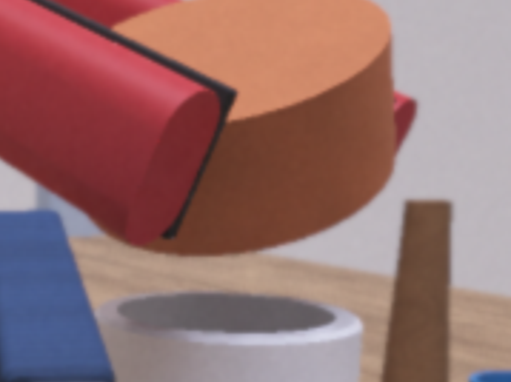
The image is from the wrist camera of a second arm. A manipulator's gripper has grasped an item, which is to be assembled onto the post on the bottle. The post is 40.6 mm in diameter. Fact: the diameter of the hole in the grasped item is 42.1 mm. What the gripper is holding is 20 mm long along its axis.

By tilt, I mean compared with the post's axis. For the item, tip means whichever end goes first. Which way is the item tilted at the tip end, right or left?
Right

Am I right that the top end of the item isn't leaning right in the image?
Yes

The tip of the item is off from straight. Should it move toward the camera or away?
toward

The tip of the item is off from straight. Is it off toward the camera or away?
away
